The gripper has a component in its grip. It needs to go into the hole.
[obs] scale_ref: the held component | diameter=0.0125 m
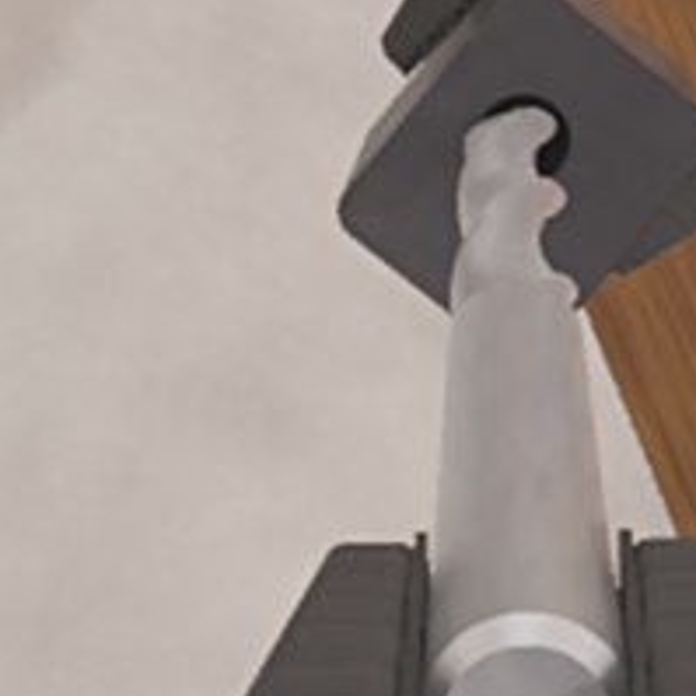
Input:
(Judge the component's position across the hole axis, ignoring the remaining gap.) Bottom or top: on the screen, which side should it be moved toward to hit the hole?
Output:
bottom
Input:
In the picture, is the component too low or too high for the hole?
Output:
It's too high in the picture.
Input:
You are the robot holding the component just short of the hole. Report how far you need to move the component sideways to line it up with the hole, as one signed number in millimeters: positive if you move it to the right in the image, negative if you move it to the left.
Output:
+1.8 mm
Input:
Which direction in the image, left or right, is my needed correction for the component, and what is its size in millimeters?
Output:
Right, 1.8 mm
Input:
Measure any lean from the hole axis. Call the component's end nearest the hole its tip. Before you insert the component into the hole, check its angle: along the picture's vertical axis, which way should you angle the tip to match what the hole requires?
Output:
Down
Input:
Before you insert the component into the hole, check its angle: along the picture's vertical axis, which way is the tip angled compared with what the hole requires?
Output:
Up
